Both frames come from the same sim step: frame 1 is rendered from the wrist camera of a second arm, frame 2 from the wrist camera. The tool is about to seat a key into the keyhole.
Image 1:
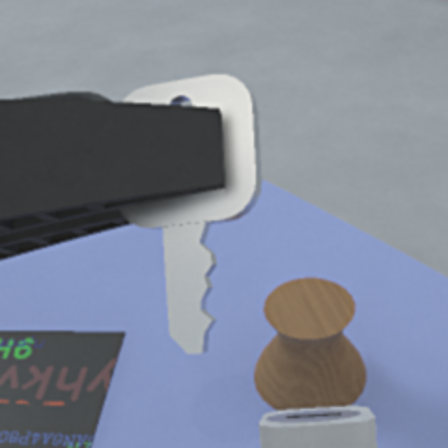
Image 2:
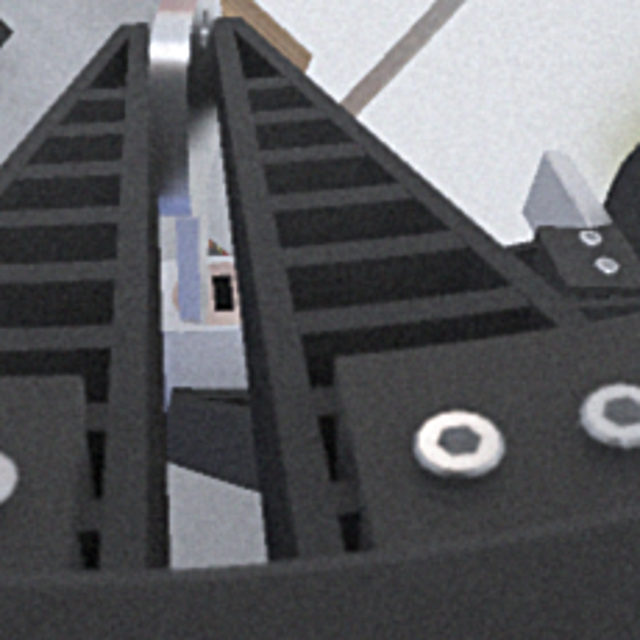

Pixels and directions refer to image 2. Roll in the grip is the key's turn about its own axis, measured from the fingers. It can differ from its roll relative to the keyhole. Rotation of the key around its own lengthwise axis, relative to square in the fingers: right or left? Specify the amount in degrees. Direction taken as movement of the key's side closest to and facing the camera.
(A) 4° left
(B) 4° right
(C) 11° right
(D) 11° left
D
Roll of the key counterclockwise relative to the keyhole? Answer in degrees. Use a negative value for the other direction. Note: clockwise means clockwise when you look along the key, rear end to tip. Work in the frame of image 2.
-11
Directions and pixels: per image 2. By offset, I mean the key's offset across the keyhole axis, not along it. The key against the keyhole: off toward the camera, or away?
toward the camera
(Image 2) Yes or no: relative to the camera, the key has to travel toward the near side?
No
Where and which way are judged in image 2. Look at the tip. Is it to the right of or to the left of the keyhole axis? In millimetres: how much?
Left, 3.5 mm
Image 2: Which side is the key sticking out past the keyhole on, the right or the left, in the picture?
left
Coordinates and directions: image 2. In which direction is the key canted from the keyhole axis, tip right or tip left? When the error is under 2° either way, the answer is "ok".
ok
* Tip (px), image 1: (197, 353)
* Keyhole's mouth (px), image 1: (313, 415)
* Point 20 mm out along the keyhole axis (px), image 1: (304, 276)
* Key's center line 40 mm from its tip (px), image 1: (183, 91)
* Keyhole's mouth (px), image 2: (223, 292)
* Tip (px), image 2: (196, 317)
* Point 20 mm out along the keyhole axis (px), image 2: (217, 167)
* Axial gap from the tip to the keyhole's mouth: 10.0 mm
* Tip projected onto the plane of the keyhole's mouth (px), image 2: (199, 379)
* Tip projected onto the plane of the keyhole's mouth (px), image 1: (202, 419)
